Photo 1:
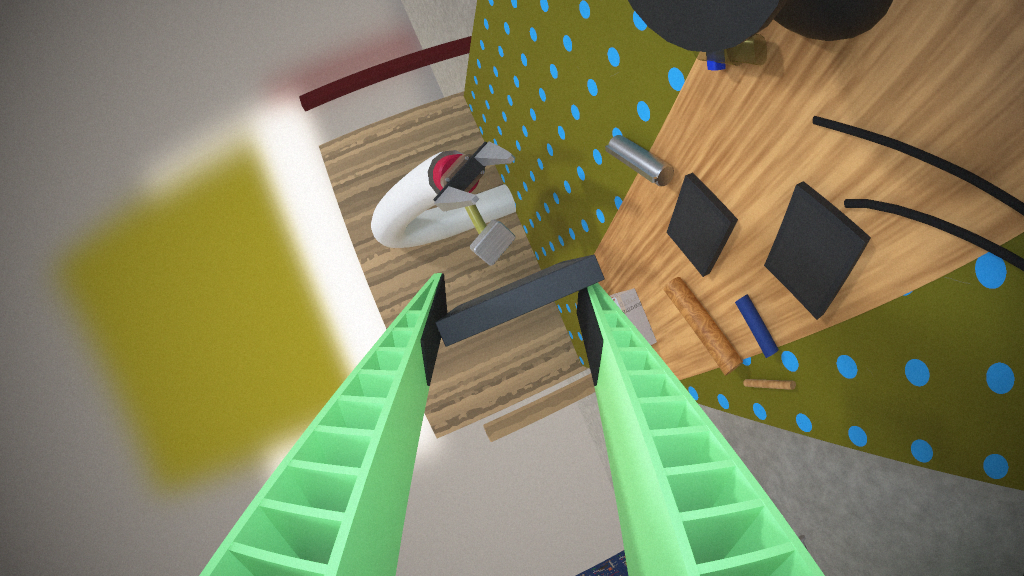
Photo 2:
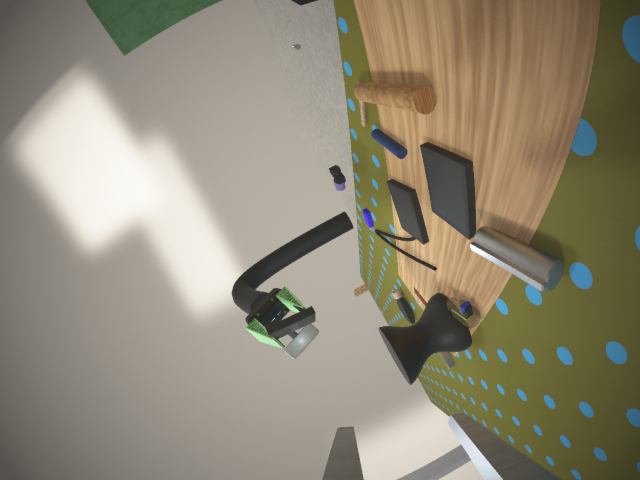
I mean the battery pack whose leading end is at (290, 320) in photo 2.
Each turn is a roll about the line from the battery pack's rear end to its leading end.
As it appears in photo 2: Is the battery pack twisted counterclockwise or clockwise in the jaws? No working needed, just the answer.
Clockwise

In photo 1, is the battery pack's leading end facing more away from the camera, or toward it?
Away

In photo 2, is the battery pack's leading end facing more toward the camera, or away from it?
Toward
